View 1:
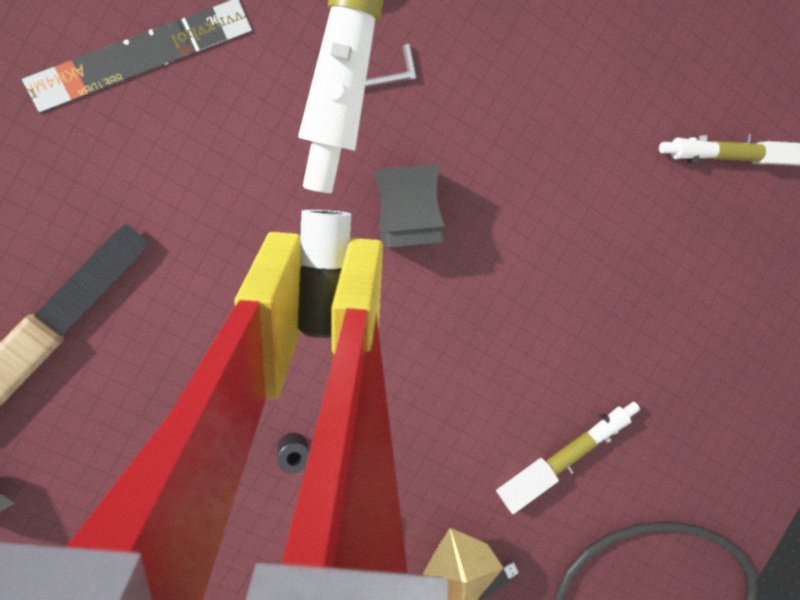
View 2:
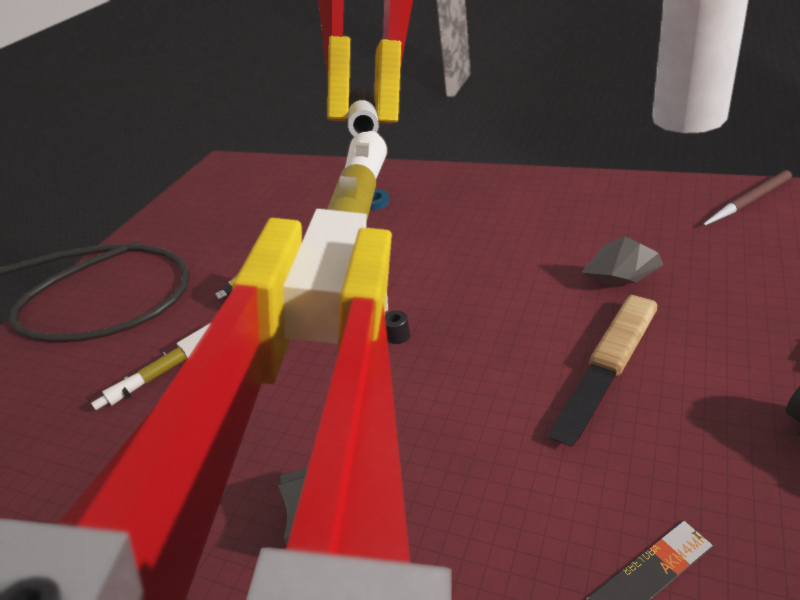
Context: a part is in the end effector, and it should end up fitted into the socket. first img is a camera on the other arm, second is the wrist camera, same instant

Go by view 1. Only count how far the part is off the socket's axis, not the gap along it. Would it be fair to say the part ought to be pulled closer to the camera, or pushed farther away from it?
pulled
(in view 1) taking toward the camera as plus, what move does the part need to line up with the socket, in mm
+3.5 mm
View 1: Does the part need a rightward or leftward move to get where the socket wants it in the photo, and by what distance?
Rightward, 2.0 mm
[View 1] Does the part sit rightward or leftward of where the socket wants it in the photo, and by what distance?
Leftward, 2.0 mm
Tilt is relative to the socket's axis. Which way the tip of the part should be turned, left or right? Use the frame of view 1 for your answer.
It should be turned to the right.
